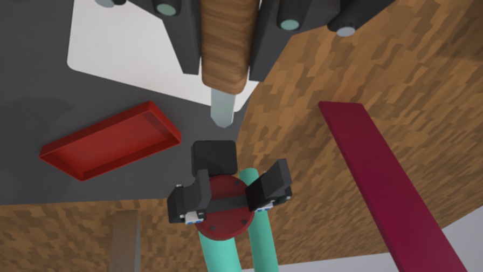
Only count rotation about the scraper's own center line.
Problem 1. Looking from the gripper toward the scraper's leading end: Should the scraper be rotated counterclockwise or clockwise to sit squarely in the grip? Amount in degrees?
counterclockwise, 17°
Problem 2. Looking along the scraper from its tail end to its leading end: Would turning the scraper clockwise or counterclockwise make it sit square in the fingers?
counterclockwise
